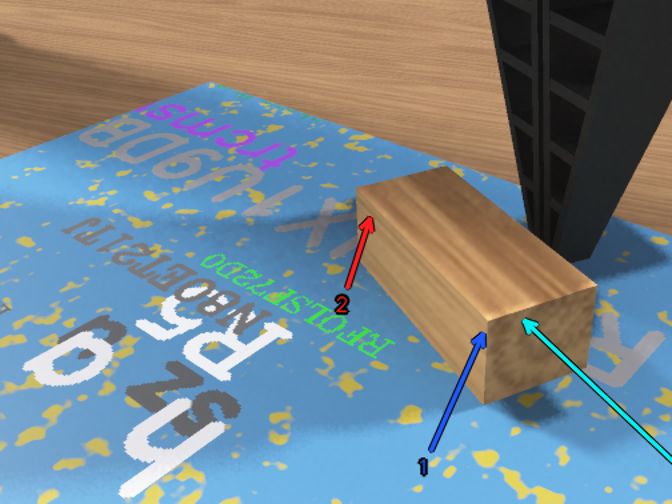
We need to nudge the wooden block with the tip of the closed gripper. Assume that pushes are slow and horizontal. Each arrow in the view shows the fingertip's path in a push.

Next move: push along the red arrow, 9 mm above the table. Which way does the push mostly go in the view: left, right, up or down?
up

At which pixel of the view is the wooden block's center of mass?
(462, 271)

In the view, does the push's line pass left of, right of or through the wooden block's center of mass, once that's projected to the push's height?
Left of it

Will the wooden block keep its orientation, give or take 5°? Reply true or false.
false
